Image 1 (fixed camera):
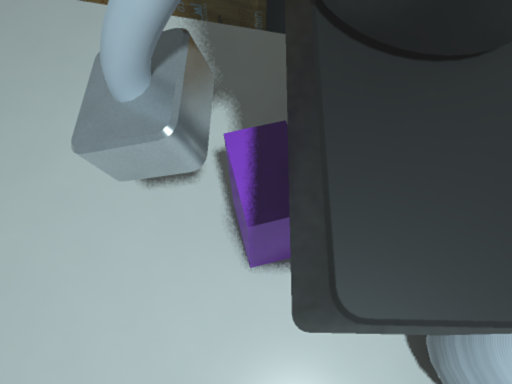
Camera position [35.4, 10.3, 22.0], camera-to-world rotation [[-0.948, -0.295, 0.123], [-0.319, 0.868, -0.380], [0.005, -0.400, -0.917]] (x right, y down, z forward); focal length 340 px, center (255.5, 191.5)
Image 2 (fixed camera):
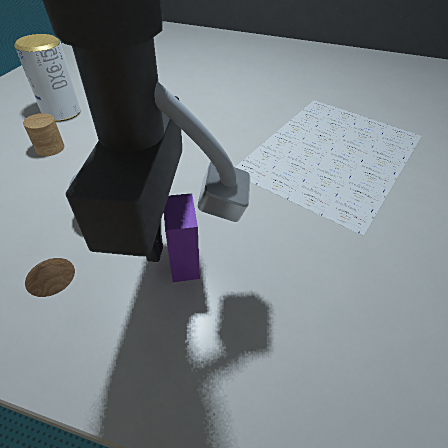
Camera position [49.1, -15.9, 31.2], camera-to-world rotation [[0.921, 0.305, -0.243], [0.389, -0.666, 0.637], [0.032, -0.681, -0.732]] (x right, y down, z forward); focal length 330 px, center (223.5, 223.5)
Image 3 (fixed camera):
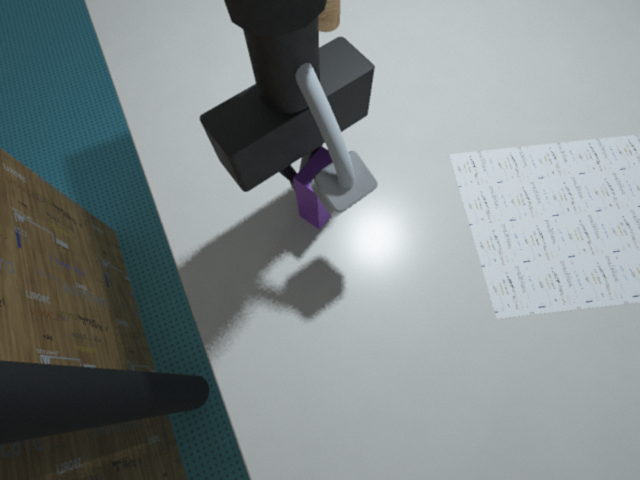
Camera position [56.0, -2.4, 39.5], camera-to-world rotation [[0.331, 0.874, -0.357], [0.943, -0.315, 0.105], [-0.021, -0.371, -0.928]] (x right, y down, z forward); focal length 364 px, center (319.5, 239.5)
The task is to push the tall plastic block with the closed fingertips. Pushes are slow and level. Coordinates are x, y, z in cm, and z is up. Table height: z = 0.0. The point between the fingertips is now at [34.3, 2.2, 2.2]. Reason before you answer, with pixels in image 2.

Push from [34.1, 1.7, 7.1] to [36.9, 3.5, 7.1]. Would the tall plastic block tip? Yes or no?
Center of mass: [182, 239]
Path: [145, 225] to [178, 221]
The push is 7.1 cm up, and the edge of the base is 1.5 cm past the center of mass.
Tipping takes table friction over about 0.2, and most tables have more.
Answer: Yes
